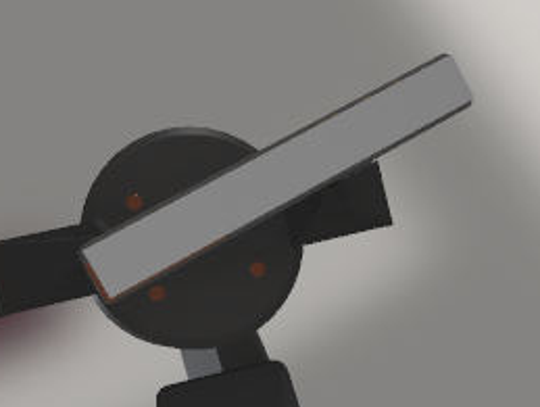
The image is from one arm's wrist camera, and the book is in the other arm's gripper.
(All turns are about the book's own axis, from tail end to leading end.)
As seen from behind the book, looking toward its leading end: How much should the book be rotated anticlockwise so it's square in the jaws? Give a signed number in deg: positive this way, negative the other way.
16

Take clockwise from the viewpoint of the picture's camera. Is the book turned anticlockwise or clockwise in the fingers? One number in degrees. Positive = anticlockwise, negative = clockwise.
16
